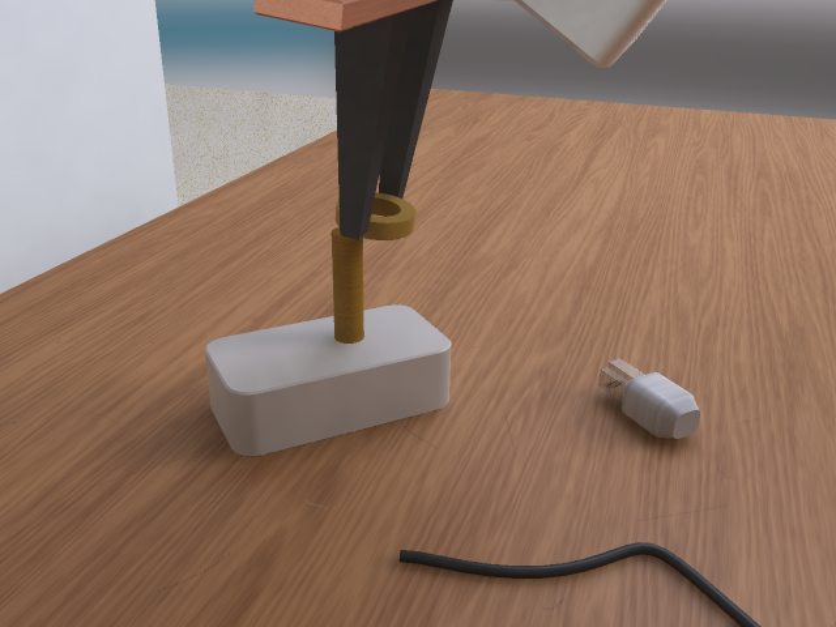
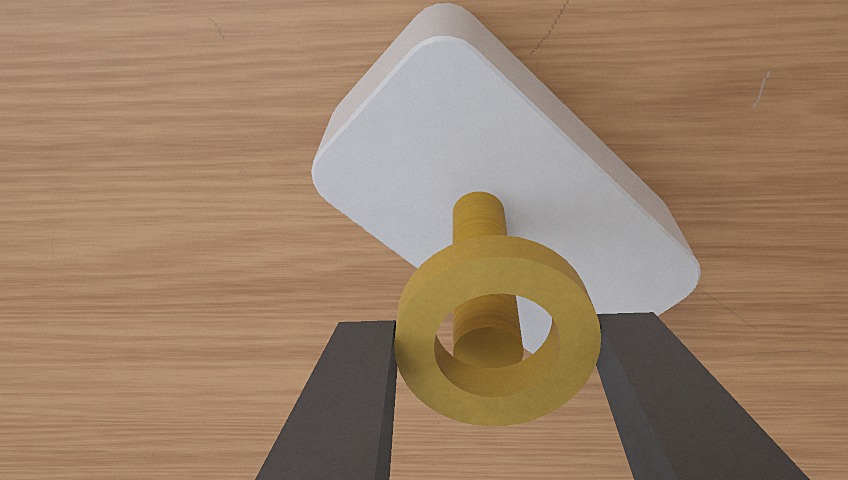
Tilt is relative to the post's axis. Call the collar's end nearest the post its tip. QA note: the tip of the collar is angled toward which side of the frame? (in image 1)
Left
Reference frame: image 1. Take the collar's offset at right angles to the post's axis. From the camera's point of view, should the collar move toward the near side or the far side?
Toward the far side.
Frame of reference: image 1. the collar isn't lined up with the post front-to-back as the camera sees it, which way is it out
forward, toward the camera
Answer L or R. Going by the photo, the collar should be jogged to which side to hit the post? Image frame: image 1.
L
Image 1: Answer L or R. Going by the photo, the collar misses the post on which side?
R
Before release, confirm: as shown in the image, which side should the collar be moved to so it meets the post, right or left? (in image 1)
Left
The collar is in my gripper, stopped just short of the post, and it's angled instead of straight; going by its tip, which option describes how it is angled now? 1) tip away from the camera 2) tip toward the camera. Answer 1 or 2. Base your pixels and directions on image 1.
1
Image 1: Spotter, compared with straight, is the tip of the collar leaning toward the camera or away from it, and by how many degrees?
Away from the camera, 4°
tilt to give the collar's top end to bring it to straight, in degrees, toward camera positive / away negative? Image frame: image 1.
-4°
